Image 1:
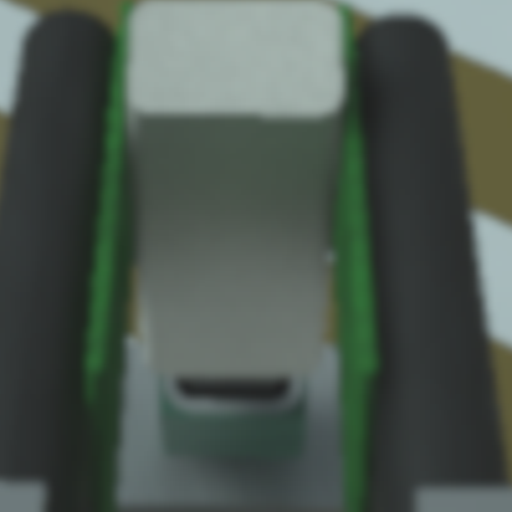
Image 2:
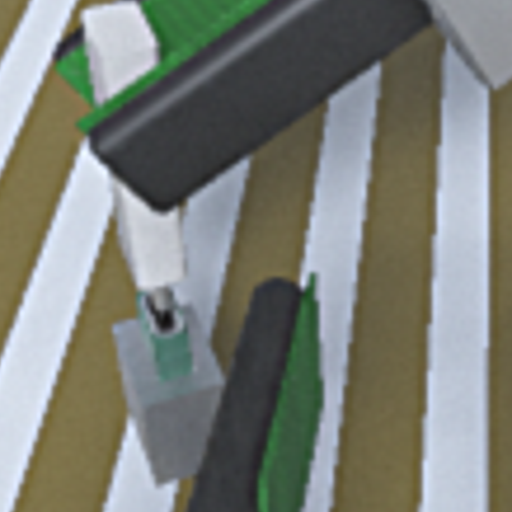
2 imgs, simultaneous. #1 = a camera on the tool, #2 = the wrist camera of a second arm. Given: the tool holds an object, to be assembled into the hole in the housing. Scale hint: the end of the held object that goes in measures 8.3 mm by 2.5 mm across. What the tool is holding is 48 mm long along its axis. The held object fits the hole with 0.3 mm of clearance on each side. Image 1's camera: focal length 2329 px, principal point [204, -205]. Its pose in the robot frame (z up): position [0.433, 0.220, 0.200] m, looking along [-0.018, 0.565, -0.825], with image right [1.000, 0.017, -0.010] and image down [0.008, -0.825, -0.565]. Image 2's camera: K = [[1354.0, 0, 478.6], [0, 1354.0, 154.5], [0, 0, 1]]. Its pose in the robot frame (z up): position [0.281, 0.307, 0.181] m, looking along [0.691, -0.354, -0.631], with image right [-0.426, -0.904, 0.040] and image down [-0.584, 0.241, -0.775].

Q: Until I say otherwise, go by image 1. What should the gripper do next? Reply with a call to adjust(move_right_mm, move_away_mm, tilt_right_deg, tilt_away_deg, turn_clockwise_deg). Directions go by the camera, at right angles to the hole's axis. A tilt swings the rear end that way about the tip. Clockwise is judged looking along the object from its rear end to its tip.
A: adjust(0.1, 0.1, 0, 0, 0)
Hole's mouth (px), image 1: [233, 381]
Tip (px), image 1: [232, 362]
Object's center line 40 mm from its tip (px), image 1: [234, 121]
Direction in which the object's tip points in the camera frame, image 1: [0.01, 0.56, 0.83]
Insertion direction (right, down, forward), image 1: [0.01, 0.56, 0.83]
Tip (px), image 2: [159, 293]
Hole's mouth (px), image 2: [161, 312]
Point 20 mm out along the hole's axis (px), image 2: [146, 216]
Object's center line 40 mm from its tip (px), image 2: [126, 81]
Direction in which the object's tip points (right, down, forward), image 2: [-0.04, 0.78, 0.63]
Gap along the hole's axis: 4.1 mm
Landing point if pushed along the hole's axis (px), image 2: [162, 312]
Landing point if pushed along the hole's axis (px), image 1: [232, 382]
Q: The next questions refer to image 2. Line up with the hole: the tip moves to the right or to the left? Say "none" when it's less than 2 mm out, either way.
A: none
